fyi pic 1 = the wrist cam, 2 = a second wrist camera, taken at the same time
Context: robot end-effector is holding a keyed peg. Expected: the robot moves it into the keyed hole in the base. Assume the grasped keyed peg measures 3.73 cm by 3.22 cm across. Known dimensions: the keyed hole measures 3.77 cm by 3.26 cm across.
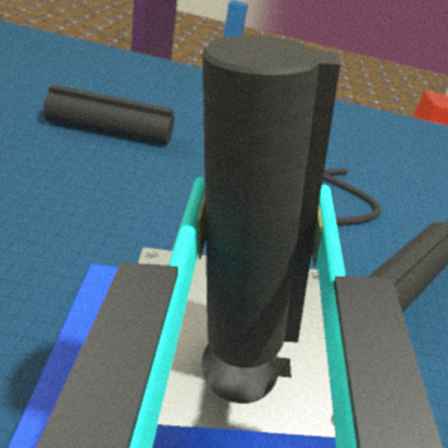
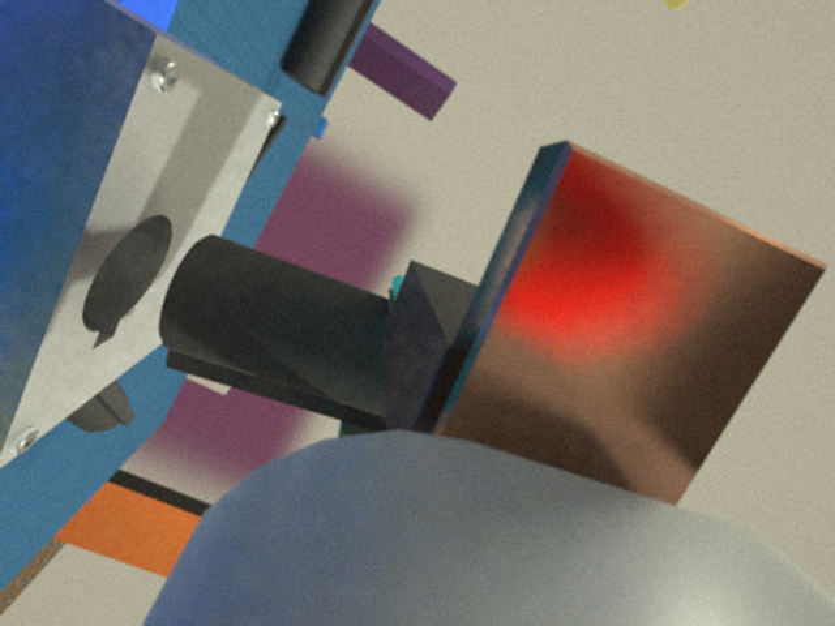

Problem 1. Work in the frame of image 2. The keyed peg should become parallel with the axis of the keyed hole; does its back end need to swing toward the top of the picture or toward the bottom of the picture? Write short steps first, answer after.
Tip at [189, 289]
50 mm back along its center line: [367, 350]
If it were straight, that would be at [357, 372]
The difference has a component of 24.2 px toward the top of the picture
At about 3.52 px/mm, that's 24.2 / 3.52 = 6.9 mm
Its back end leans asin(6.9 / 50) = 8° that way, so its tip points toward the bottom of the picture
Answer: Down

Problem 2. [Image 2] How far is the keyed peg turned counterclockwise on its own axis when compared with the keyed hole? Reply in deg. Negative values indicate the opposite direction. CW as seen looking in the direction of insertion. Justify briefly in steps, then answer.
Across its tip, its midline runs from [173, 348] to [207, 227]
Matched to the keyed hole, that would run from [174, 346] to [205, 227]
So it's rolled about 3° clockwise
Answer: -3

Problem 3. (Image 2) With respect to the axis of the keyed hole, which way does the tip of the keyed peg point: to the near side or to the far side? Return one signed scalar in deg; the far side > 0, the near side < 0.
3

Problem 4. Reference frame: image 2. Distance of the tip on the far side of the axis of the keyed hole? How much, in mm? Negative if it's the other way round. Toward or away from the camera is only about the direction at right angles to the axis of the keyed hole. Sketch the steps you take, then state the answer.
Image 2: tip at [189, 289], keyed hole at [132, 273]
Image 1: tip at [246, 332], keyed hole at [241, 363]
Let g be the gap along the axis, d the offset away from image 2's camera, and s the offset downward in image 2
s ≈ -2.6 mm
In image 2 it looks 13.0 mm out along the axis: 0.94 g + 0.33 d = 13.0
In image 1 it looks 11.3 mm out along the axis: 0.55 g + 0.82 d - 0.18 s = 11.3
Solving: g = 12.0 mm, d = 5.1 mm
Answer: 5.1
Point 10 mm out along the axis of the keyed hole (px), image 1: [245, 348]
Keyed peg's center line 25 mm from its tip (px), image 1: [248, 290]
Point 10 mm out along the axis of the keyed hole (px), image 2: [171, 292]
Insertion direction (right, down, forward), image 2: [-0.86, -0.47, -0.21]
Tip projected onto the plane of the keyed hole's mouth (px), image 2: [144, 267]
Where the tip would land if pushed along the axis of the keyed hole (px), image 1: [241, 350]
